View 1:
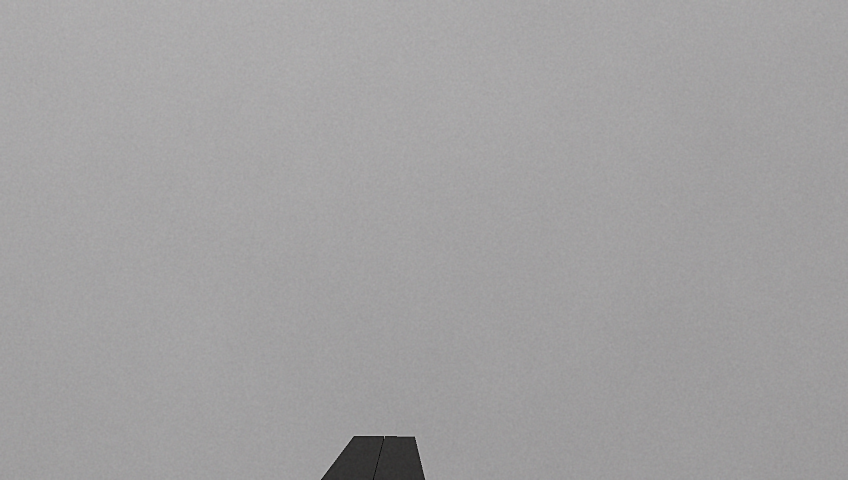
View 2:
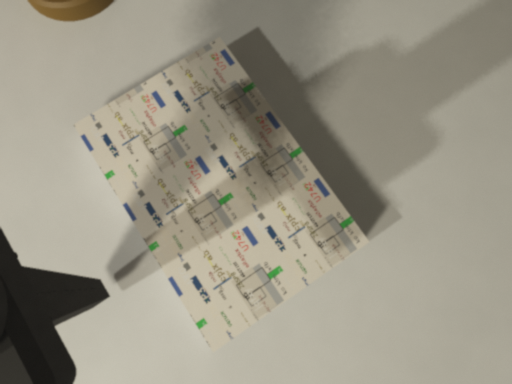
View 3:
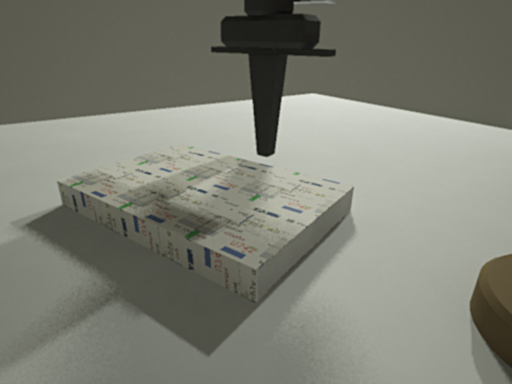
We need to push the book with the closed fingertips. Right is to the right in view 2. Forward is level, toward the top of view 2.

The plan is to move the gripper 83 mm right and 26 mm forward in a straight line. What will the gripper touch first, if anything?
The book
